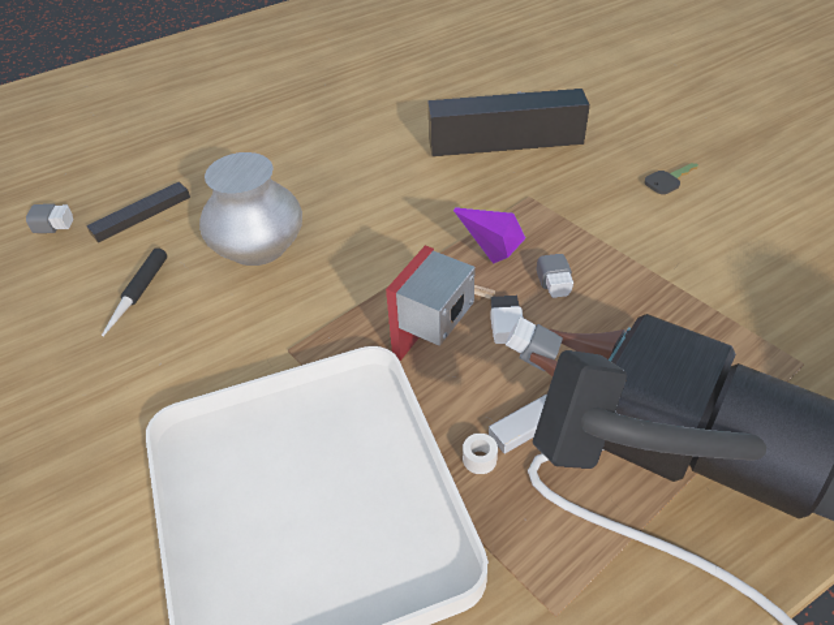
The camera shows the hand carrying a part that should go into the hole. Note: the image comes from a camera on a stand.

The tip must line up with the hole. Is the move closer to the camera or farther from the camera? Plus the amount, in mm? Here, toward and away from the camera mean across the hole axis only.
Hard to tell from this view: somewhere between 8 mm closer and 3 mm farther. A closer look or another angle would help.
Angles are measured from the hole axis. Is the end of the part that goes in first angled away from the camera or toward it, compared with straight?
toward
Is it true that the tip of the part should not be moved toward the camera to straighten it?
Yes
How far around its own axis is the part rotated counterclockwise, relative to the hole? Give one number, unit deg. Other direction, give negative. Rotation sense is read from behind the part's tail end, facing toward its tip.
-8
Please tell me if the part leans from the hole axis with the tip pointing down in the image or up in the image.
up
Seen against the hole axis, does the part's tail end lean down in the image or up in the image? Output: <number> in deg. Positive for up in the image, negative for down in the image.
-6
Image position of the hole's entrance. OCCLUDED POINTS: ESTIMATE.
(457, 308)
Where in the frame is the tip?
(512, 332)
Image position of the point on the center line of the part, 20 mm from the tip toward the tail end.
(539, 346)
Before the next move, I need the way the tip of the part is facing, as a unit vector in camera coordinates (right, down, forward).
[-0.88, -0.48, 0.00]
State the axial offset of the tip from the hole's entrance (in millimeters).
41
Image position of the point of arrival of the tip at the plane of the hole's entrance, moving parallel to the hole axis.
(457, 309)
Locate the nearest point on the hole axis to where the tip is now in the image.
(512, 331)
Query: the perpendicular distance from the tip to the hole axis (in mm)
0
